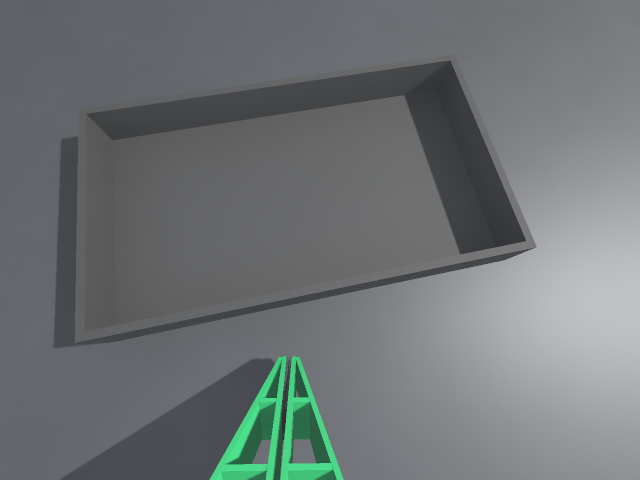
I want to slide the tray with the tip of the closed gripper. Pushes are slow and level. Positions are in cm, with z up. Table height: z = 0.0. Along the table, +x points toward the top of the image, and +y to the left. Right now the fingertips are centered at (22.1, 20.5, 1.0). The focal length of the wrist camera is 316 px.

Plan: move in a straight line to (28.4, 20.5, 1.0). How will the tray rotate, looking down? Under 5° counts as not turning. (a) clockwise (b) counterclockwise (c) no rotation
c
